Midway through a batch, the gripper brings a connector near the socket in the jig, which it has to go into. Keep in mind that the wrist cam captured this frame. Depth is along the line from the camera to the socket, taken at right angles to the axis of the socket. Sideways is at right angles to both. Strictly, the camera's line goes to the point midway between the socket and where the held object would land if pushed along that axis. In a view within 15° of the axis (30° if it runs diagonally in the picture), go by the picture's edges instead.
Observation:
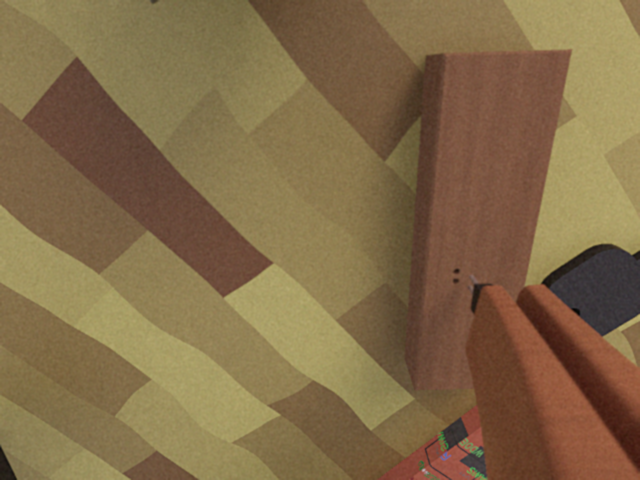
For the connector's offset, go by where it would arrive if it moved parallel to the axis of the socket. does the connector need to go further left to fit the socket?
yes
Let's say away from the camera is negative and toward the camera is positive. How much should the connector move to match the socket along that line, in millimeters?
+1.5 mm
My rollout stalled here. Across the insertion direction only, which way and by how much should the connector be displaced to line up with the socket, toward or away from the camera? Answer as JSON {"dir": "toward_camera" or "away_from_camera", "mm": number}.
{"dir": "toward_camera", "mm": 1.5}
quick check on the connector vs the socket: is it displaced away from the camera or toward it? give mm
away from the camera, 1.5 mm
